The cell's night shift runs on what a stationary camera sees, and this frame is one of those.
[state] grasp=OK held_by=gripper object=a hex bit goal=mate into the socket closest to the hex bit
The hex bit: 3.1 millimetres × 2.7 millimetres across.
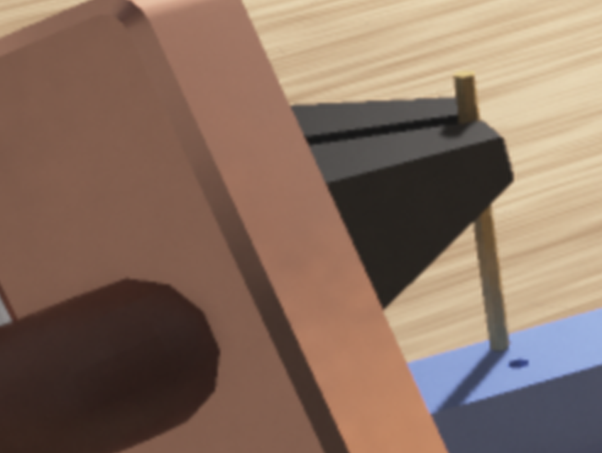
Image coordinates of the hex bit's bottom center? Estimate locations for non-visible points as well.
x=500, y=347

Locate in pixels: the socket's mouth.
x=518, y=363

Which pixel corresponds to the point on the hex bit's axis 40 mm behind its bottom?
x=464, y=80

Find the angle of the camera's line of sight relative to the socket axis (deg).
65.0°

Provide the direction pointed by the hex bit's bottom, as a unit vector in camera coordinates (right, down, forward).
[0.05, 0.90, 0.44]

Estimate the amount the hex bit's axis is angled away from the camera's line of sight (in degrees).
65.4°

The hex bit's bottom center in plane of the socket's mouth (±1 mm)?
yes

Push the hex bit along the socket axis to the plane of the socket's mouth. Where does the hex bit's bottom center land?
x=500, y=348

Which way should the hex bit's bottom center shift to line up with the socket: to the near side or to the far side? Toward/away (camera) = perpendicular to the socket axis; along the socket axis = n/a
near side

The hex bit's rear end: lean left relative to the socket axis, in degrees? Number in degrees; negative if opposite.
0.0

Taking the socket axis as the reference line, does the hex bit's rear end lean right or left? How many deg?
0.0°

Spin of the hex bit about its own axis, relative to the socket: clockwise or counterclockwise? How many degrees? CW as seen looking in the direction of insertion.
Hard to tell from this view: somewhere between 22.0° clockwise and 30.0° counterclockwise. A closer look or another angle would help.
